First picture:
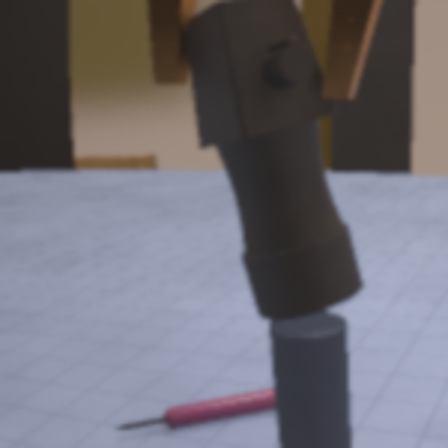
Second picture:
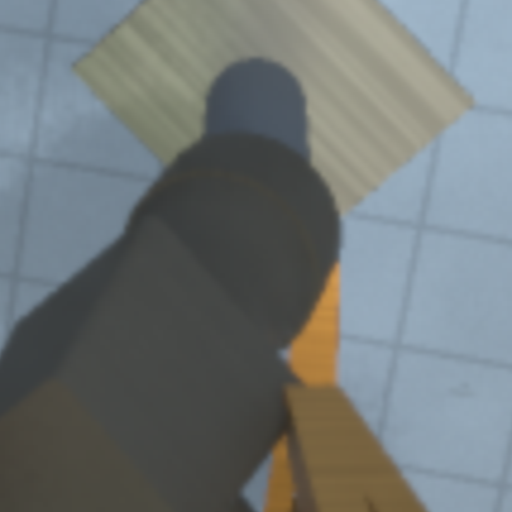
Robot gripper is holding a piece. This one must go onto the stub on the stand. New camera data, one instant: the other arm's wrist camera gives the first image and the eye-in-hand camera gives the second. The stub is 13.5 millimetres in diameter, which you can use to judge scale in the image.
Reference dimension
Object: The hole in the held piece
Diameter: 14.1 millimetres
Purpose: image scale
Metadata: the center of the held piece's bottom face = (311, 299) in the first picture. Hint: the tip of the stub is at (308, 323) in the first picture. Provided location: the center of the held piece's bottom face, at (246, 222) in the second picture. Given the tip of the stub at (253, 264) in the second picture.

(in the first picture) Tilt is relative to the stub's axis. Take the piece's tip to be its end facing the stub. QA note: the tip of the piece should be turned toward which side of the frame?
Left
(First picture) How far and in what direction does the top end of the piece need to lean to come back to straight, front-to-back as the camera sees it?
3° toward the camera
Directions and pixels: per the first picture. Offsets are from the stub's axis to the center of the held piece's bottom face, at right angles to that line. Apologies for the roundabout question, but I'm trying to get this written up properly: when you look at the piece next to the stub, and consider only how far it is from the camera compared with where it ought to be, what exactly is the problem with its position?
It's too far from the camera
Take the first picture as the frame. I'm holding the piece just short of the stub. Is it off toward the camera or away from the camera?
It's off away from the camera.
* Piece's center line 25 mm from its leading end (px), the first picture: (273, 161)
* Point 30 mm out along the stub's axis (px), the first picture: (302, 145)
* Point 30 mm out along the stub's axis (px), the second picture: (250, 417)
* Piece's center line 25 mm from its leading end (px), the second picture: (175, 333)
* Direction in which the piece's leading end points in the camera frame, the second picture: [0.34, -0.18, 0.92]
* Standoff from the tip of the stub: 2 mm
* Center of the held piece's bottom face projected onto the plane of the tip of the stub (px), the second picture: (247, 213)
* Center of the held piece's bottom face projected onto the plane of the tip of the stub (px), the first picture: (311, 312)
